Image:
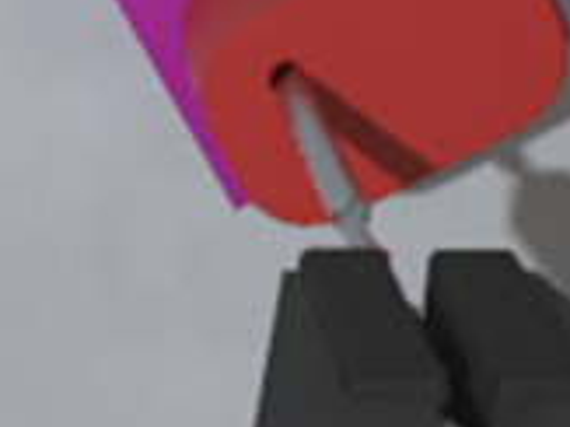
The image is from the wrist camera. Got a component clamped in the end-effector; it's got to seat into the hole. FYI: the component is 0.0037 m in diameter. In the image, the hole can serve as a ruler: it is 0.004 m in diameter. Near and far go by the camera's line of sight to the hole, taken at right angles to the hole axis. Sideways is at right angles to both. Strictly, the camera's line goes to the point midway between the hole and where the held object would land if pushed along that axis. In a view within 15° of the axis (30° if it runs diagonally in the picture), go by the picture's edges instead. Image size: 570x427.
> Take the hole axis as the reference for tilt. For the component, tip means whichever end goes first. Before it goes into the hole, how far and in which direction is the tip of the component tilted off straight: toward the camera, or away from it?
5° toward the camera
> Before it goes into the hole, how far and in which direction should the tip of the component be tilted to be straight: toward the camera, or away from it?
5° away from the camera
